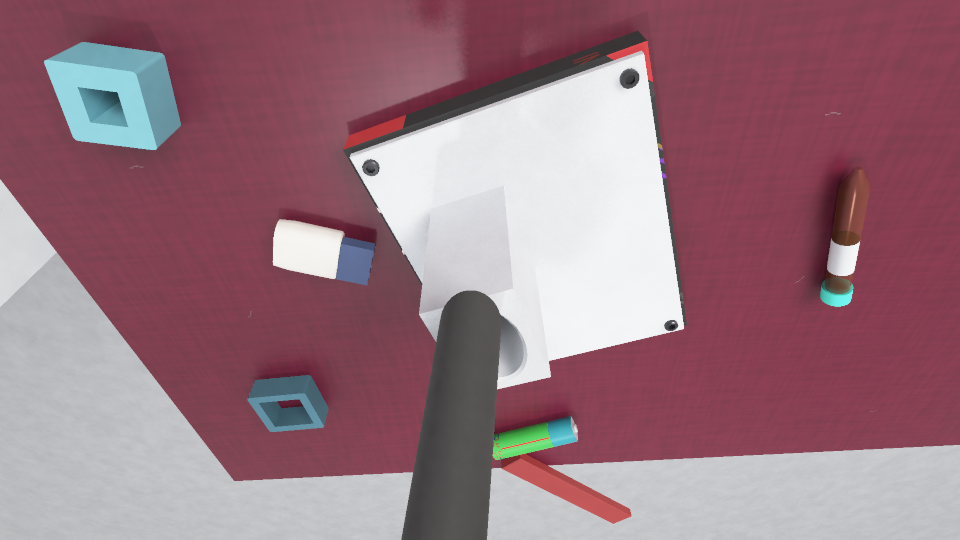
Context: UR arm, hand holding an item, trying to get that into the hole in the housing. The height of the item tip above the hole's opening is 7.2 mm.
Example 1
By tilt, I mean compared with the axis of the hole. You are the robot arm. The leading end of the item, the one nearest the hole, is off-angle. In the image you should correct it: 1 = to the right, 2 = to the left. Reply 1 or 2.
2

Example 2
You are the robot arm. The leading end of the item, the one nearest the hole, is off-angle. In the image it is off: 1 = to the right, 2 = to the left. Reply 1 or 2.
1

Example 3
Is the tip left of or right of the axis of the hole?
Left

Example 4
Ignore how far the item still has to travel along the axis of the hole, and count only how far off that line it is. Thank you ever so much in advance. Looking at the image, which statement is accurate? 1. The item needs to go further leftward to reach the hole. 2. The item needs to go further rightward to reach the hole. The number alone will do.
2

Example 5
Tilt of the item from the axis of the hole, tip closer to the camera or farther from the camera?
Closer

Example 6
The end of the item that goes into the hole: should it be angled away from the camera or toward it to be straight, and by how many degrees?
Away from the camera, 5°

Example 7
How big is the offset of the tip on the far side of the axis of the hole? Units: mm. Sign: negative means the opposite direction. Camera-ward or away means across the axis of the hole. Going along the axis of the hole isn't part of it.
-16.8

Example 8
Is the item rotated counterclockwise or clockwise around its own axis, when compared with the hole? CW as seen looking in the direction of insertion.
Clockwise

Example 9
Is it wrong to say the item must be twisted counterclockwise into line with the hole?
No

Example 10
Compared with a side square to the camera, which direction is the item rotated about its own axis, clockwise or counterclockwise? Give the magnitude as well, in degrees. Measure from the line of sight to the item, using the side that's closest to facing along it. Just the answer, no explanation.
1° counterclockwise

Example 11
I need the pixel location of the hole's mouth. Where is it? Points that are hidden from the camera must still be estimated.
(489, 347)

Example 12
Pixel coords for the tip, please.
(470, 326)

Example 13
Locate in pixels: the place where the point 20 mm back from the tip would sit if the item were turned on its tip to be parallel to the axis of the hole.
(470, 387)

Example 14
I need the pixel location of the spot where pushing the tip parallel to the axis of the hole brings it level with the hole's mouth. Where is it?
(470, 307)
